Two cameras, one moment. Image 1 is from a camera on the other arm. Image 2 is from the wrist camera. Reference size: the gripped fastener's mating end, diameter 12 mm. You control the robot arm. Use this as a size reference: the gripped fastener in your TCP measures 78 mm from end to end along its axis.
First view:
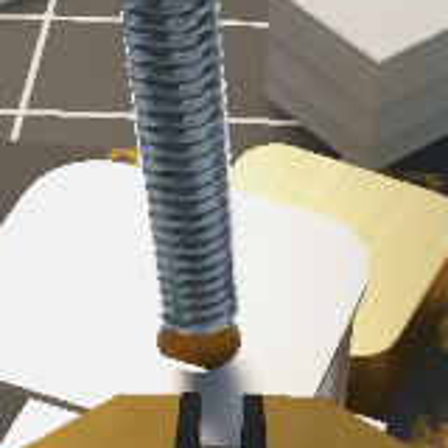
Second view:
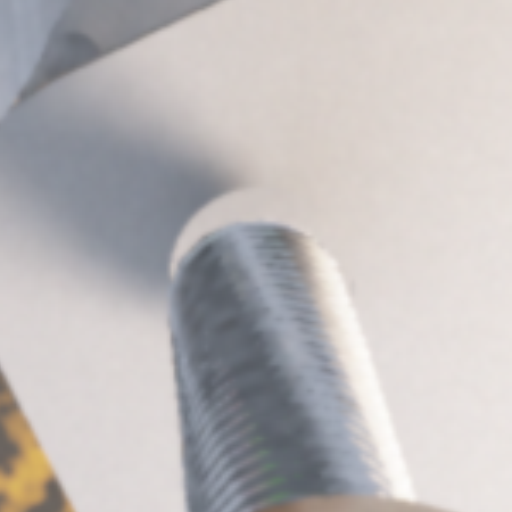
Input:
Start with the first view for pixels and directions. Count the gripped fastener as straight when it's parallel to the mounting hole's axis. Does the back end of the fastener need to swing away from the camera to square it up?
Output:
No
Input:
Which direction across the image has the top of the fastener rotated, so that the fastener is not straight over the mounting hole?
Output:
Left
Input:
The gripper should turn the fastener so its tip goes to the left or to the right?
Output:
So the tip goes to the left.
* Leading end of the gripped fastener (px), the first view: (199, 309)
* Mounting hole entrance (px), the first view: (198, 338)
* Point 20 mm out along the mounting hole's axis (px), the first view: (197, 239)
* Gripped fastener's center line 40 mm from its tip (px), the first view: (175, 67)
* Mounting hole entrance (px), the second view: (262, 277)
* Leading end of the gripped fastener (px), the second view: (256, 303)
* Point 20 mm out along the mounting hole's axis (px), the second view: (249, 364)
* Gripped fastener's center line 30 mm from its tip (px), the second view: (287, 454)
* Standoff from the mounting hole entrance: 6.2 mm
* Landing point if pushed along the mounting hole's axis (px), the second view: (260, 278)
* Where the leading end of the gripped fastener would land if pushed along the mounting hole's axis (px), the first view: (199, 339)
